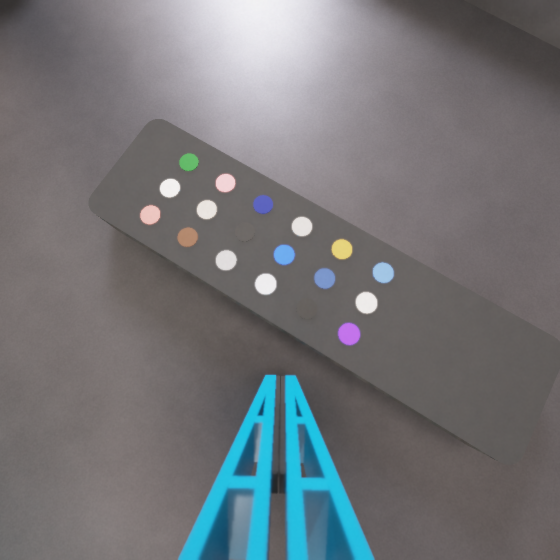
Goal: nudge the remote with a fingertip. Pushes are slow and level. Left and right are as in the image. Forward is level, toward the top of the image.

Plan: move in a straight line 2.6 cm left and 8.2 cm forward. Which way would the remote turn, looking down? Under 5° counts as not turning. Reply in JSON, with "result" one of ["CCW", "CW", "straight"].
{"result": "CW"}
